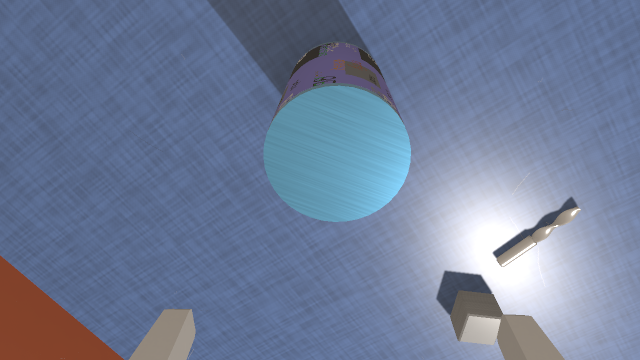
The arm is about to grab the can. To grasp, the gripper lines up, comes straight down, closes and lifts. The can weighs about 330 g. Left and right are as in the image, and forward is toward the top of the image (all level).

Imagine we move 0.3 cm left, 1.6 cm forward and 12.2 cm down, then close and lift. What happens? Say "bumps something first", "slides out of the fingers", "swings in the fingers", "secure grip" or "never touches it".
secure grip

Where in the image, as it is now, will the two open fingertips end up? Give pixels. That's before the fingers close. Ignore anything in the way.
(255, 115) and (414, 115)

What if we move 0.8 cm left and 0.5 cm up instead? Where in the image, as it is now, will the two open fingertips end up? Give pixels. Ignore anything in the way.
(155, 333) and (472, 339)

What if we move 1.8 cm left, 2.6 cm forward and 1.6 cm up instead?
(63, 277) and (455, 283)

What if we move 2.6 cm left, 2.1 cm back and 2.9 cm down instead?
(151, 304) and (380, 308)
